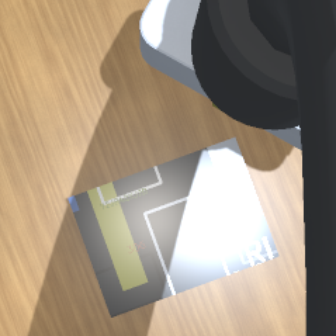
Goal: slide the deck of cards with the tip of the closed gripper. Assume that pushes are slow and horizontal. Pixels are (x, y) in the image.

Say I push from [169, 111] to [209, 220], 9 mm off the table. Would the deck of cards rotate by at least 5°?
Yes.
